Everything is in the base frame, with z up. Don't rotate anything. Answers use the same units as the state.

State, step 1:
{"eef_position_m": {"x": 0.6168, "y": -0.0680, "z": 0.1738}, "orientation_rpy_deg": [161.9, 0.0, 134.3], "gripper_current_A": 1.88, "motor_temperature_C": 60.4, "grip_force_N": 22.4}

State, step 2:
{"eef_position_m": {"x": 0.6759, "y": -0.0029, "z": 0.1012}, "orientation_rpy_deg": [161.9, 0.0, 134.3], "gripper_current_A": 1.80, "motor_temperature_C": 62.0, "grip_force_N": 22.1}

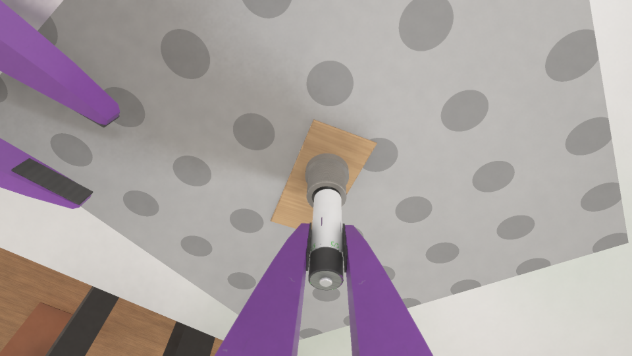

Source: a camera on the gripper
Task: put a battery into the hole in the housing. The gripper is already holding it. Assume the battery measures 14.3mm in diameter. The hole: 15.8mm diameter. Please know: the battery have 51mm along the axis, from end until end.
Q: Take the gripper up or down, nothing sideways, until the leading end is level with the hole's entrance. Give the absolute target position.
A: {"x": 0.6759, "y": -0.0029, "z": 0.0986}
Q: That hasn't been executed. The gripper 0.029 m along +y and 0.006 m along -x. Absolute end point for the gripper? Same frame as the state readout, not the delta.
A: {"x": 0.6699, "y": 0.0261, "z": 0.1012}
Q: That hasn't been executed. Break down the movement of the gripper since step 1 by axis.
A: {"x": 0.0591, "y": 0.0651, "z": -0.0726}
